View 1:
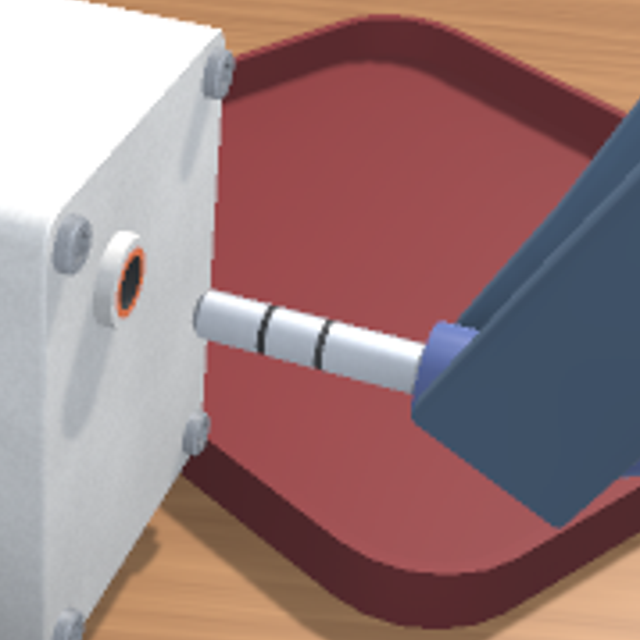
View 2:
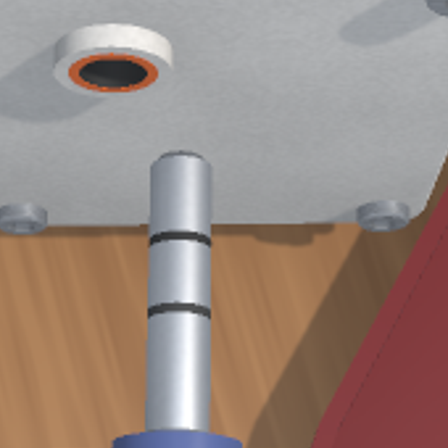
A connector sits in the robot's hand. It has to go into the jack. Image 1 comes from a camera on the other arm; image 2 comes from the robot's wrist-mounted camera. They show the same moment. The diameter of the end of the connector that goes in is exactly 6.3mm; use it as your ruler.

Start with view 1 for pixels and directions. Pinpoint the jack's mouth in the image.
(130, 282)

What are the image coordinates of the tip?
(198, 311)

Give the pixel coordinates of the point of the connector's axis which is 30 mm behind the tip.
(426, 371)

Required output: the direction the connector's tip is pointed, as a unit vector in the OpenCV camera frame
[-0.92, -0.25, 0.29]

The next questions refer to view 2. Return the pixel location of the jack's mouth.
(113, 73)

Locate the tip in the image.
(181, 159)

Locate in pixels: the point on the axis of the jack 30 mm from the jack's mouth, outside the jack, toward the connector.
(110, 361)

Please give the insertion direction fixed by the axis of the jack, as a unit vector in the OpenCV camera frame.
[0.01, -0.95, 0.32]

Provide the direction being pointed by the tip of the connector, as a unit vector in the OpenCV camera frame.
[0.02, -0.95, 0.32]

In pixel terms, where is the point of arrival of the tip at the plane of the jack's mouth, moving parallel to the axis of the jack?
(181, 99)

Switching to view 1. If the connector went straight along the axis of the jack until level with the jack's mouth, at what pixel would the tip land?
(149, 299)

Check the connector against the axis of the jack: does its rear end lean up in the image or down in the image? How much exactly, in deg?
Down, 1°

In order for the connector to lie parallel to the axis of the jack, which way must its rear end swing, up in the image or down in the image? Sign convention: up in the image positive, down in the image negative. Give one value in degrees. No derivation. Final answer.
+1

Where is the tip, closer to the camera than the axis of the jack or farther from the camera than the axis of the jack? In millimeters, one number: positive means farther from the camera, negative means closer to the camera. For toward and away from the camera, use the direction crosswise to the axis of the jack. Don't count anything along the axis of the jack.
+9.4

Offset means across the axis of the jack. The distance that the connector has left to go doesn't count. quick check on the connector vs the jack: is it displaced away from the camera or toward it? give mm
away from the camera, 9.4 mm

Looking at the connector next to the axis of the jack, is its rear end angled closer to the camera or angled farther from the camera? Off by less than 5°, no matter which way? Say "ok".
ok

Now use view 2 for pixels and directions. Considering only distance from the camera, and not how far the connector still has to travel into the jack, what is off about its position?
It is too far from the camera
